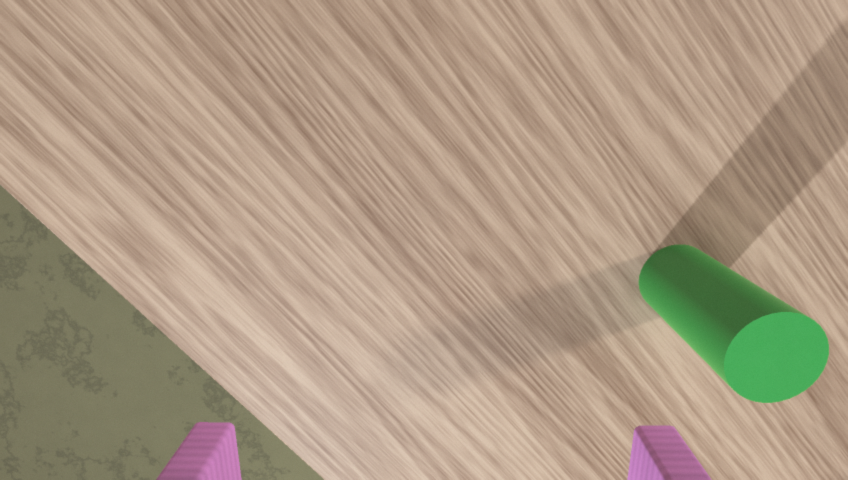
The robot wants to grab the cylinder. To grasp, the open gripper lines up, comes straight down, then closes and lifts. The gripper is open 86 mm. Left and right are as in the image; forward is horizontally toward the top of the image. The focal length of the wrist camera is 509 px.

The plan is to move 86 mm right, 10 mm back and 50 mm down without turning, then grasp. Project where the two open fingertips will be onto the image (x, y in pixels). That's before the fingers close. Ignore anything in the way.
[568, 381] and [841, 383]

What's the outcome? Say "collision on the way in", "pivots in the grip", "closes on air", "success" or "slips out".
slips out
